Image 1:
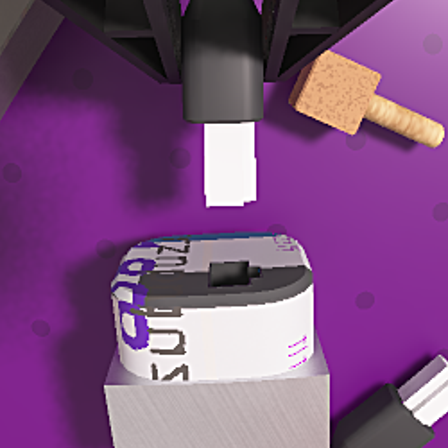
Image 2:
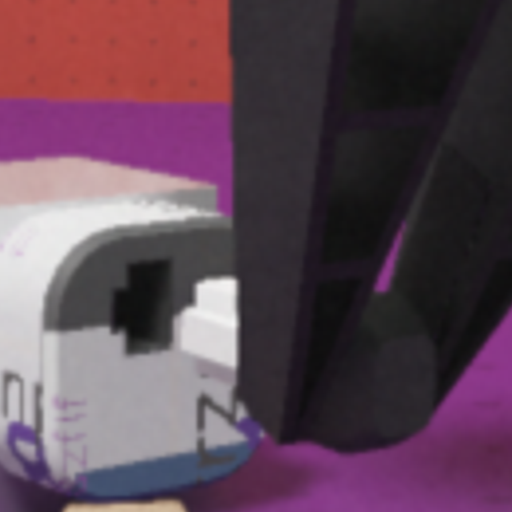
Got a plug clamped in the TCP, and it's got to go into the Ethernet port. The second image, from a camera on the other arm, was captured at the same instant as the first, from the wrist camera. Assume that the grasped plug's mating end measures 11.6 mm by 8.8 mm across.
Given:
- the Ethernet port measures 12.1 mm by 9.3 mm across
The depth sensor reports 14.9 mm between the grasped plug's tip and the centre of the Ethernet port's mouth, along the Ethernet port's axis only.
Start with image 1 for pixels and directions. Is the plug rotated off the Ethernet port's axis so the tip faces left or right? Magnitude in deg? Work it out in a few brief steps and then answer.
Tip at (224, 198)
30 mm back along its center line: (221, 34)
If it were straight, that would be at (215, 34)
The difference has a component of 6.8 px right
At about 5.61 px/mm, that's 6.8 / 5.61 = 1.2 mm
Its back end leans asin(1.2 / 30) = 2° that way, so its tip points left
Answer: 2° left
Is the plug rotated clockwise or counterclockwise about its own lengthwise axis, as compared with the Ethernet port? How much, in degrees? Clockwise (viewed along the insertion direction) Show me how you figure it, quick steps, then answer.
Across its tip, its midline runs from (200, 199) to (248, 198)
Matched to the Ethernet port, that would run from (200, 199) to (248, 198)
So it's rolled about 0°
Answer: 0°
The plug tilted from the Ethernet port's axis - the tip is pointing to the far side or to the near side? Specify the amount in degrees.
1° to the near side
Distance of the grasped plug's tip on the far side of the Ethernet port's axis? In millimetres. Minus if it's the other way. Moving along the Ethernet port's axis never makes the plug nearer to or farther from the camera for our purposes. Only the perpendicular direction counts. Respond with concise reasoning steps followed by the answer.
Image 1: tip at (224, 198), Ethernet port at (229, 273)
Image 2: tip at (216, 324), Ethernet port at (148, 306)
Let g be the gap along the axis, d the offset away from image 1's camera, and s the offset to the right in image 1
s ≈ 0.0 mm
In image 1 it looks 13.8 mm out along the axis: 0.93 g + 0.37 d = 13.8
In image 2 it looks 0.0 mm across the axis (down is positive): 0.94 d + 0.33 s = 0.0
Solving: g = 14.8 mm, d = 0.0 mm
Answer: 0.0
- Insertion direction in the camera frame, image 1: [0.06, 0.99, 0.09]
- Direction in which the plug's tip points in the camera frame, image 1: [0.02, 1.00, 0.07]
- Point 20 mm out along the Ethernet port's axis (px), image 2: (240, 331)
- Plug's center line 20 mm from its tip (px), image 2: (310, 355)
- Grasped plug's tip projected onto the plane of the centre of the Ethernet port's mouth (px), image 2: (149, 306)
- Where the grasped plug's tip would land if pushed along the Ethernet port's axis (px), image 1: (229, 273)
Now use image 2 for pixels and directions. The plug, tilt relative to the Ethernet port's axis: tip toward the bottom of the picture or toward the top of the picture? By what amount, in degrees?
2° up
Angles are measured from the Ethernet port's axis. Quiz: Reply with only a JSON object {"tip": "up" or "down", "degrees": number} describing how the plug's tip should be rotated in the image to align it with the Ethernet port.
{"tip": "down", "degrees": 2}
